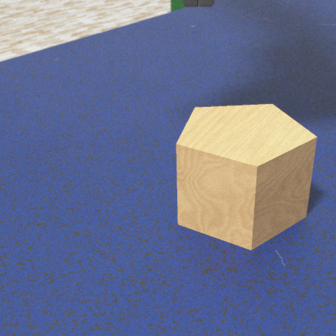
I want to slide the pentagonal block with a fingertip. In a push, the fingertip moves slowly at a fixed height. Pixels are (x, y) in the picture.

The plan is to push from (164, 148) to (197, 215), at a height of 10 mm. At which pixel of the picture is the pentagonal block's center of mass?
(241, 171)

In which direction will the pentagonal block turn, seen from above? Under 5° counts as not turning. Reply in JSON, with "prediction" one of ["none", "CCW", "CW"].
{"prediction": "CCW"}
